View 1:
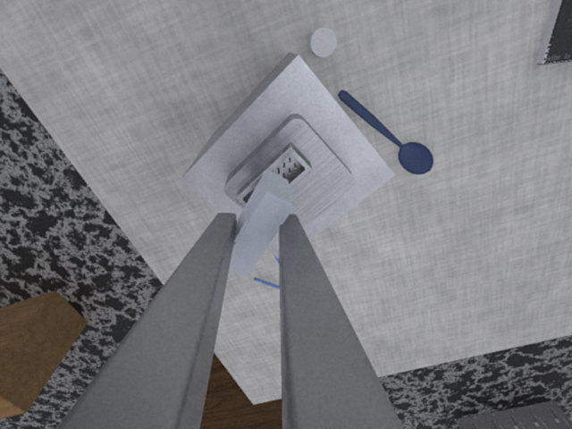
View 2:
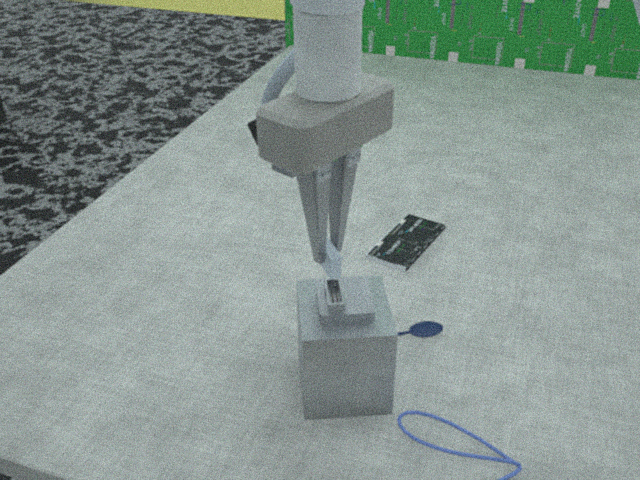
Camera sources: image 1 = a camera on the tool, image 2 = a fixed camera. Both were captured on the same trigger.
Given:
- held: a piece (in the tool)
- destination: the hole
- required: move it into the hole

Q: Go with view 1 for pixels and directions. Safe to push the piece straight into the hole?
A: Not yet. Twist the piece 16.7° clockwise, as seen from its tail end. Move the piece 6.8 mm right and 1.7 mm away from the camera. Then push it straight in.

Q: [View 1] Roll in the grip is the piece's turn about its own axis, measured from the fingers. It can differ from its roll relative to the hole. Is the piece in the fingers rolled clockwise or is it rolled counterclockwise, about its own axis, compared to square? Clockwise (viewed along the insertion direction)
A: Clockwise

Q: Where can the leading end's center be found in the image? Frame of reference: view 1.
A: (257, 208)

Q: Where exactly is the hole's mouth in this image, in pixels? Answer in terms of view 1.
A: (273, 184)

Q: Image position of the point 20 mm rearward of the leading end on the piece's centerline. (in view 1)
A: (256, 234)

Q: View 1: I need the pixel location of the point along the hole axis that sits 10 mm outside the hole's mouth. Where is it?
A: (273, 192)

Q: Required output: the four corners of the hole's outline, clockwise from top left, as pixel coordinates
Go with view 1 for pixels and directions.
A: (241, 199), (291, 153), (306, 169), (256, 212)

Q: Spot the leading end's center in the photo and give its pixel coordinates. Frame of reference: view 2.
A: (328, 267)

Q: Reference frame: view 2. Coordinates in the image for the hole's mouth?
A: (334, 290)

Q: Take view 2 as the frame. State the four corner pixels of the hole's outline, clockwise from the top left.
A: (326, 279), (338, 279), (342, 302), (330, 302)

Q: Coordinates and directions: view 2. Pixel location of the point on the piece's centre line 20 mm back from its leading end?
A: (329, 250)

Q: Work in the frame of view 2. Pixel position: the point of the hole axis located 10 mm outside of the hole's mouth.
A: (334, 282)

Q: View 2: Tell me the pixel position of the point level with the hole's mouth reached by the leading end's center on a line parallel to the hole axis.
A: (328, 293)

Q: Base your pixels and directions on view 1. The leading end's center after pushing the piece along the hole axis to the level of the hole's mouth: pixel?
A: (260, 180)

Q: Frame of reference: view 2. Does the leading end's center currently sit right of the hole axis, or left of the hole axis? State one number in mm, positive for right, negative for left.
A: -5.8

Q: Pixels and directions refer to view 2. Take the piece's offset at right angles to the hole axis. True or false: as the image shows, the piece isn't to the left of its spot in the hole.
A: False

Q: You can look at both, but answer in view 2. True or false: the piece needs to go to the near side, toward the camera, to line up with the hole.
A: False

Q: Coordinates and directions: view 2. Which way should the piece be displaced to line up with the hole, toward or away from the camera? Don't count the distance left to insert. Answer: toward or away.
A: away
